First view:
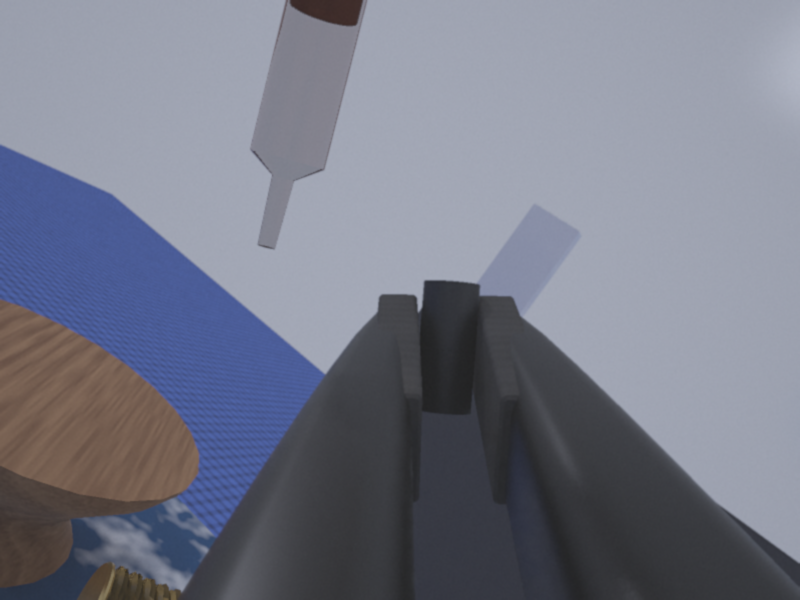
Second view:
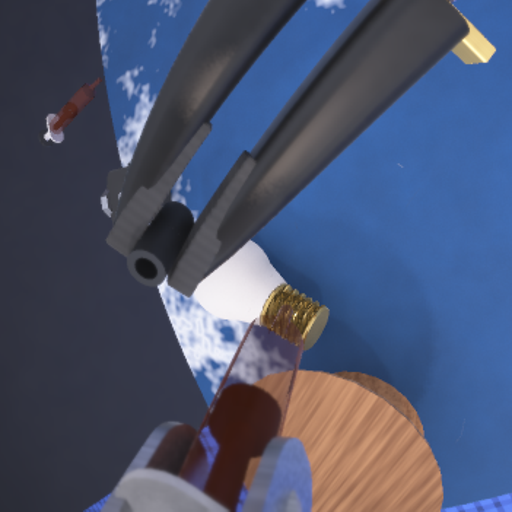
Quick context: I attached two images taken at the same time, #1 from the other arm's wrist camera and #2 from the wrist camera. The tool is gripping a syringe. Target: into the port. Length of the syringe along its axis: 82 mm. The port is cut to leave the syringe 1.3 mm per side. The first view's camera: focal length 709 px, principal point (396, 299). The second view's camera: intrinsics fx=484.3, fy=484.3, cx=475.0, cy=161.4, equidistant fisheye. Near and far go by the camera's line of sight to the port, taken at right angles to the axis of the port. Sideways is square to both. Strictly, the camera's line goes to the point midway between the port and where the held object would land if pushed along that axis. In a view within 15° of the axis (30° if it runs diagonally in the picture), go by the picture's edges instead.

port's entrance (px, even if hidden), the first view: (452, 282)
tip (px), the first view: (266, 246)
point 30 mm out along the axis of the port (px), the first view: (464, 126)
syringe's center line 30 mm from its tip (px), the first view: (310, 65)
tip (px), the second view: (286, 309)
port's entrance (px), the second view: (145, 268)
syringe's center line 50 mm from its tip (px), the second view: (233, 456)
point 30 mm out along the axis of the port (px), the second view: (97, 357)
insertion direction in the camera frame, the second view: [-0.19, -0.40, 0.90]
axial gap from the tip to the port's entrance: 2.1 mm
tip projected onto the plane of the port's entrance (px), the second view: (287, 304)
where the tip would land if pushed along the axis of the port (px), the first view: (265, 259)
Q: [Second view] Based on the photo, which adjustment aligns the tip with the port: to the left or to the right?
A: left
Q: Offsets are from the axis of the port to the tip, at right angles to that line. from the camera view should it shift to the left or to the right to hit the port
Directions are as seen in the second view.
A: to the left
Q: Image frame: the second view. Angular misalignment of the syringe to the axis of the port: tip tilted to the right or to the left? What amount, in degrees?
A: right, 8 degrees
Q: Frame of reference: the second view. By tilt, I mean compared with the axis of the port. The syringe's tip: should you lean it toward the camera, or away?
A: toward
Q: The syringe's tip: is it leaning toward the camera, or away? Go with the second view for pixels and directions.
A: away
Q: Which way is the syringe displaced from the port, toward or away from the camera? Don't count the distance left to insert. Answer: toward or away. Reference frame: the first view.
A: toward
